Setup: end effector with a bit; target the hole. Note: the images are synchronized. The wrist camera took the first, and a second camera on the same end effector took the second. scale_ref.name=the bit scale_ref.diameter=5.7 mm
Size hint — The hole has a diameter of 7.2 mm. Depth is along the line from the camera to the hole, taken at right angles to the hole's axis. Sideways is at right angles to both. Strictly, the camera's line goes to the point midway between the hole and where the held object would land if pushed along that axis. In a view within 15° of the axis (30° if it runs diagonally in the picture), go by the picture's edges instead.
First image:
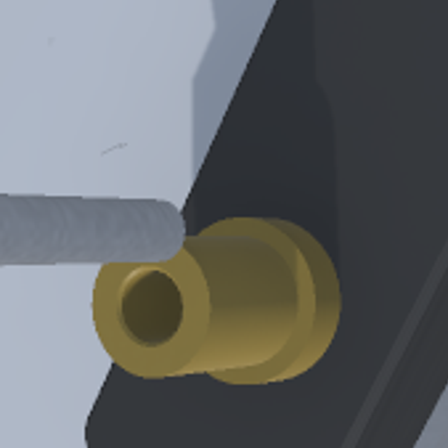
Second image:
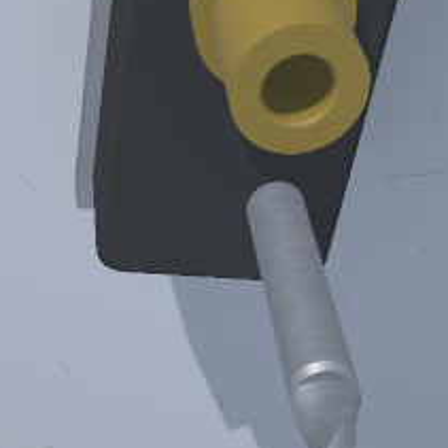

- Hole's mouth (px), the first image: [149, 306]
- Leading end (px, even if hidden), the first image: [162, 230]
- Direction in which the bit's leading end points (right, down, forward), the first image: [0.59, 0.00, 0.80]
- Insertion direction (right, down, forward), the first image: [0.59, 0.01, 0.80]
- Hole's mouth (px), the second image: [299, 91]
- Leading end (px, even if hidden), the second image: [274, 203]
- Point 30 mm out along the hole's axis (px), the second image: [357, 260]
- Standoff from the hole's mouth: 6.4 mm
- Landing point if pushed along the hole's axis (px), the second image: [265, 171]
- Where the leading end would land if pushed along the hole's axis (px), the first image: [199, 231]
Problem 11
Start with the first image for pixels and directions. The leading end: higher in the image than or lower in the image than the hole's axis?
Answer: Higher
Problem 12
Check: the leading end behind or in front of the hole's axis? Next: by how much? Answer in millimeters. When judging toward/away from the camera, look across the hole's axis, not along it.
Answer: In front, 6.0 mm
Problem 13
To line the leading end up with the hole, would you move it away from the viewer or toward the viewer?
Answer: Away
